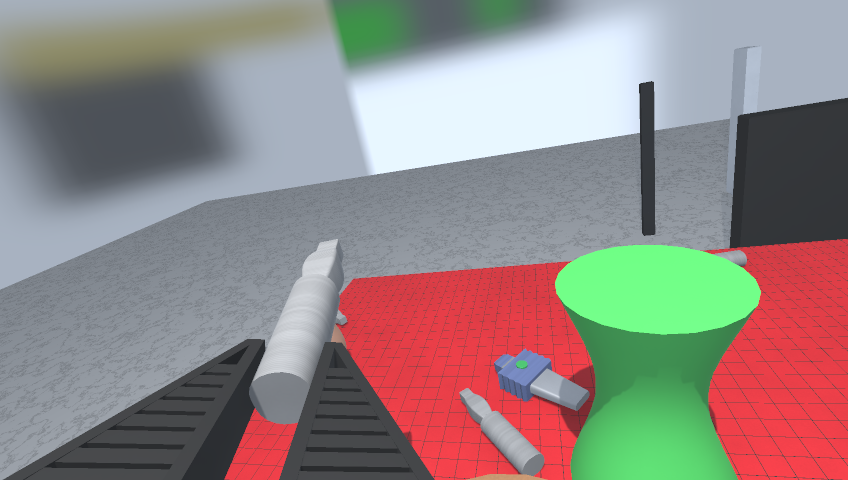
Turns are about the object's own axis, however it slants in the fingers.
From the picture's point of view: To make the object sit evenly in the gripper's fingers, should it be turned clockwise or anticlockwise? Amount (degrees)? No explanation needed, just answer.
16 degrees clockwise

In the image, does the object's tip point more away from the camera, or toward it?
away

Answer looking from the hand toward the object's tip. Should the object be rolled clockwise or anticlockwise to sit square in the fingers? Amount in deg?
16 degrees clockwise

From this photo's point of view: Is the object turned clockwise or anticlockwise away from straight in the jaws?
anticlockwise

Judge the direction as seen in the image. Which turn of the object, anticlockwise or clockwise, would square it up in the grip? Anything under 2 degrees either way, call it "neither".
clockwise
